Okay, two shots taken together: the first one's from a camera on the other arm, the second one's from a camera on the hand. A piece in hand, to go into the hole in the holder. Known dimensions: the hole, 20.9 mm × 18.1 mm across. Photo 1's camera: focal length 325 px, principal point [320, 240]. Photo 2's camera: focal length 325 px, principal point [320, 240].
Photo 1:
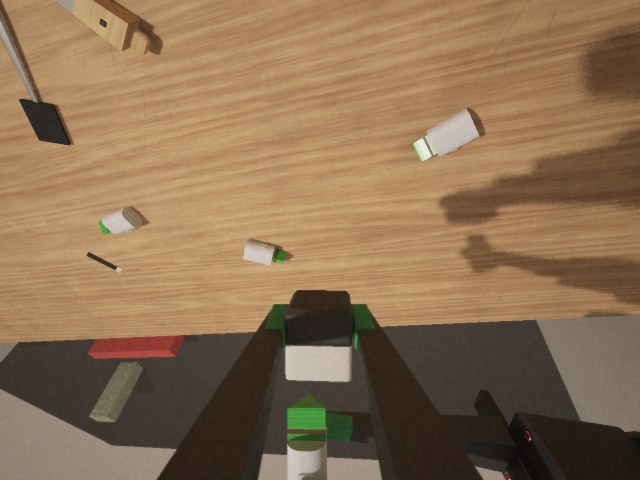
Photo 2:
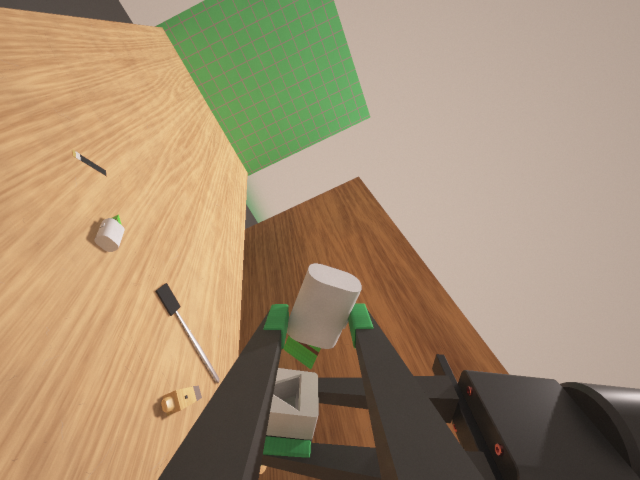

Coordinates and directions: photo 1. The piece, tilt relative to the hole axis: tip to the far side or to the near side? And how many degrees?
far side, 9 deg

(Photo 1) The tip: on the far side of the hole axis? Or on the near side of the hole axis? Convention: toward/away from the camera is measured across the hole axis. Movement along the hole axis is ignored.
near side

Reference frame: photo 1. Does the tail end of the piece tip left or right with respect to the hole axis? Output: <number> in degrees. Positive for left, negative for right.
-1

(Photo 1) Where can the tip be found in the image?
[307, 402]

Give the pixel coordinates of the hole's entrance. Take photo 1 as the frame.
[320, 361]

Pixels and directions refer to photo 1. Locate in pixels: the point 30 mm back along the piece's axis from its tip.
[308, 469]

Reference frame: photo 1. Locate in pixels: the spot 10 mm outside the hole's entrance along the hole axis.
[319, 381]

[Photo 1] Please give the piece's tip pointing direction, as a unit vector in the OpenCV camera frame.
[-0.01, -1.00, 0.03]

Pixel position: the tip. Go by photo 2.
[301, 354]

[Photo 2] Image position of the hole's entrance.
[287, 389]

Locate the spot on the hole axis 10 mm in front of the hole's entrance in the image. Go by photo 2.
[290, 374]

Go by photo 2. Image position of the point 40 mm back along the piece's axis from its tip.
[330, 289]

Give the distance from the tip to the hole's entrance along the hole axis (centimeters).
1.79 cm

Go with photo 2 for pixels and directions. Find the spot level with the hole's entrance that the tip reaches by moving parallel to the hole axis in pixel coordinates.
[296, 382]

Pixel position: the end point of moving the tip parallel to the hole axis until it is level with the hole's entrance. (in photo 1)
[307, 366]
